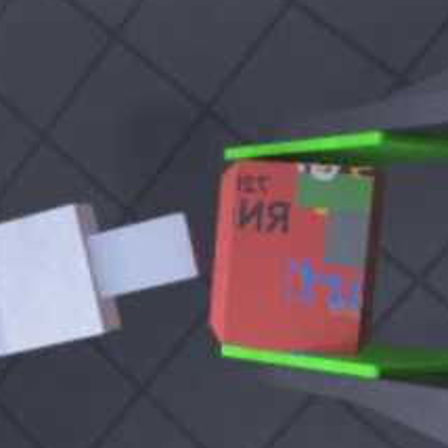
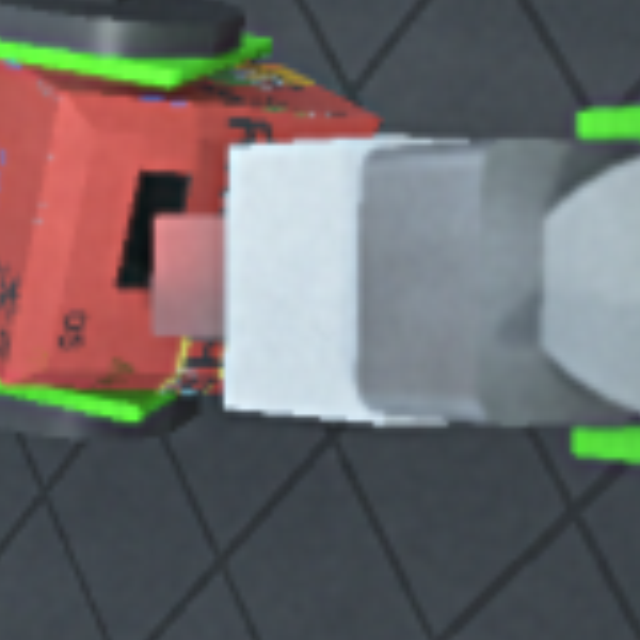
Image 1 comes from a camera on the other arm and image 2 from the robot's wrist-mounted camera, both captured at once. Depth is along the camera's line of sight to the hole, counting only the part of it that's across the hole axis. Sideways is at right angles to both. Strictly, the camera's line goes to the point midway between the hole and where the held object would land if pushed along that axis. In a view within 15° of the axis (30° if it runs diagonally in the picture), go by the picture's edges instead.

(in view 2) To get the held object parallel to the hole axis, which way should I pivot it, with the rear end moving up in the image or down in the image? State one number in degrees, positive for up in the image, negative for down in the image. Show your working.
Leading end at (175, 276)
30 mm back along its center line: (449, 281)
If it were straight, that would be at (423, 454)
The difference has a component of 156.2 px up in the image
At about 18.08 px/mm, that's 156.2 / 18.08 = 8.6 mm
Its rear end leans asin(8.6 / 30) = 17° that way, so its leading end points down in the image
Final answer: -17

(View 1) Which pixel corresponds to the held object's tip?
(193, 243)

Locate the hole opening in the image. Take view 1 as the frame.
(224, 262)

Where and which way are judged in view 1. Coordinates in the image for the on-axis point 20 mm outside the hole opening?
(62, 246)

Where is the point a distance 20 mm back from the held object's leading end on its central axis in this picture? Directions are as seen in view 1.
(40, 281)

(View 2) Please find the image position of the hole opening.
(153, 231)

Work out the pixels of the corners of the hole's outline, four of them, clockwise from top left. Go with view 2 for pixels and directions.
(140, 172), (189, 175), (165, 288), (117, 286)

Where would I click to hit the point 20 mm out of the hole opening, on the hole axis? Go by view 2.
(305, 336)

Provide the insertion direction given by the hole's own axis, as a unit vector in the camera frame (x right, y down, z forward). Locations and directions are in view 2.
[-0.41, -0.34, 0.85]

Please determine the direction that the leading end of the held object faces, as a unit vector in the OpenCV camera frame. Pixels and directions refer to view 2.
[-0.45, -0.01, 0.89]

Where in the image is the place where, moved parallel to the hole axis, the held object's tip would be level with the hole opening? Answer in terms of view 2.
(148, 257)

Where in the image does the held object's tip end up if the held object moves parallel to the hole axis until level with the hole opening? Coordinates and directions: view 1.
(225, 246)

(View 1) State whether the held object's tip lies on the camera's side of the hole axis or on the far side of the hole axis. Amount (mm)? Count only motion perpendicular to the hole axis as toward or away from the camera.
Camera's side, 0.1 mm

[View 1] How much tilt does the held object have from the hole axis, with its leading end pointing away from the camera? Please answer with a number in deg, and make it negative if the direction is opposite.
-2
